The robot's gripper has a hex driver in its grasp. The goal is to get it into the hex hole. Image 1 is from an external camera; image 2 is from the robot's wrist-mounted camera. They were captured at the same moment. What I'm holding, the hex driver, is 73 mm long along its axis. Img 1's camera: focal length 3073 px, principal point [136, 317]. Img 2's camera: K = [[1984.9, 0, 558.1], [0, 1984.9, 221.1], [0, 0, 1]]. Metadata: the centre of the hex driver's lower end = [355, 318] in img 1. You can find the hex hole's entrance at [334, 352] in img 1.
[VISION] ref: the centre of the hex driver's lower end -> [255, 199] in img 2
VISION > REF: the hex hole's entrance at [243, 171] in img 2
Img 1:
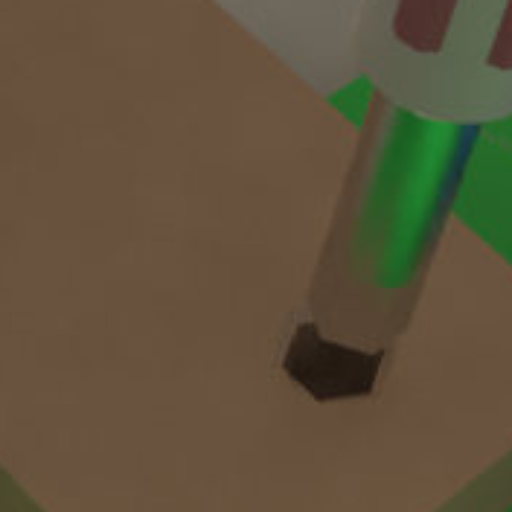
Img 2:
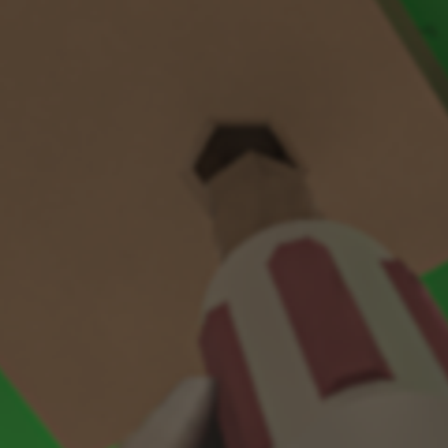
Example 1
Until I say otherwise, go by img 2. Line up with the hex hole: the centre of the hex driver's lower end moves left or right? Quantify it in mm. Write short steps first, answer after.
Tip at [255, 199], hex hole at [243, 171]
Gap along the axis ≈ 6.1 mm
Pushed straight in, it lands at [258, 175]
Its miss has a component of 15.1 px right
Scale that way ≈ 10.64 px/mm
Offset = 15.1 / 10.64 = 1.4 mm
Final answer: left, 1.4 mm
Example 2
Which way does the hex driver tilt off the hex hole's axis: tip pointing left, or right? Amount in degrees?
left, 8°
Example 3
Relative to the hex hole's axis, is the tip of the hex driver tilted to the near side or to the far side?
far side
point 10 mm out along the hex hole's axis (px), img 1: [343, 293]
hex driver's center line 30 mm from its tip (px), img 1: [433, 89]
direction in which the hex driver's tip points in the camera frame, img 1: [-0.17, 0.64, 0.75]
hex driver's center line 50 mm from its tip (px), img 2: [339, 395]
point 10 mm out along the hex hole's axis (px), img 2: [237, 211]
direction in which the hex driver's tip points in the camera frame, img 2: [-0.26, -0.28, 0.92]
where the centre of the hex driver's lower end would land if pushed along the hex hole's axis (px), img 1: [349, 353]
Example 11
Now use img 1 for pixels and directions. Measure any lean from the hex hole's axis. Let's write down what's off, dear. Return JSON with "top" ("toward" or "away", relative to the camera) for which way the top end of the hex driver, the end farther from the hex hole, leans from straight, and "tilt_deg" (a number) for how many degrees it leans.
{"top": "away", "tilt_deg": 9}
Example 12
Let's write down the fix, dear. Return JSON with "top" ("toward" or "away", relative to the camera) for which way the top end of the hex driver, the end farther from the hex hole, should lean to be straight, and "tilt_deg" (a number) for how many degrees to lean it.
{"top": "toward", "tilt_deg": 9}
